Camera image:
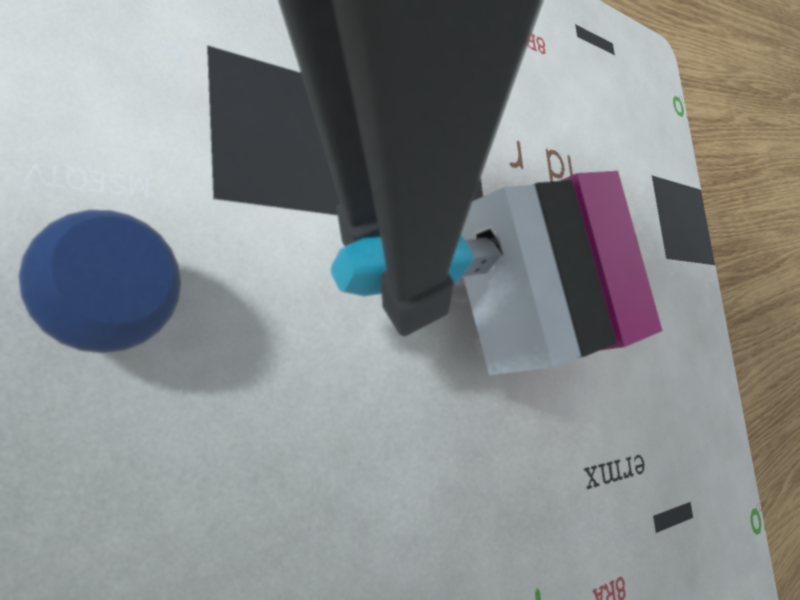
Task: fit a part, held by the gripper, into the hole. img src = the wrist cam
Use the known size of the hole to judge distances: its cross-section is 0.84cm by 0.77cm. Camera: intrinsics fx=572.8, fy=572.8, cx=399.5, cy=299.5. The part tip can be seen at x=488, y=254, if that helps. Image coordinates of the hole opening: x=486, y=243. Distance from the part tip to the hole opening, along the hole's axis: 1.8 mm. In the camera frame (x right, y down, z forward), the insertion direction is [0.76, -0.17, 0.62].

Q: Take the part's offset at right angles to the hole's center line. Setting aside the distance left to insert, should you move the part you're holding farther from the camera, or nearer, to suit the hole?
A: Farther
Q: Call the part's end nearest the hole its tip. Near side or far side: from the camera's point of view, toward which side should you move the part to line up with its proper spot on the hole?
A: Far side
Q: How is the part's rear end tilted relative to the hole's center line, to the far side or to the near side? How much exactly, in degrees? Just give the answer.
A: 2 degrees to the far side
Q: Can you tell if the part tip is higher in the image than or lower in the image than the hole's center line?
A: lower
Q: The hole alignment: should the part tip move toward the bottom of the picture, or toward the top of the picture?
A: up
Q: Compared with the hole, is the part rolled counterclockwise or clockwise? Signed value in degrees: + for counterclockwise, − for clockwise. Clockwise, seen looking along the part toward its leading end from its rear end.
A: 27
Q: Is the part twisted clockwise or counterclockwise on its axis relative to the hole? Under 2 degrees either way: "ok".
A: counterclockwise
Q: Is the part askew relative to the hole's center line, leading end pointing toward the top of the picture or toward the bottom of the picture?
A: down
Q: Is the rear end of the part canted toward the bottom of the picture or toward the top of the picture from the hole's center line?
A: up
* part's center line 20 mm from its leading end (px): x=434, y=260
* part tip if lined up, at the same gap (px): x=482, y=244
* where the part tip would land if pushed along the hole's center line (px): x=492, y=253
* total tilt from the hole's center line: 4 degrees
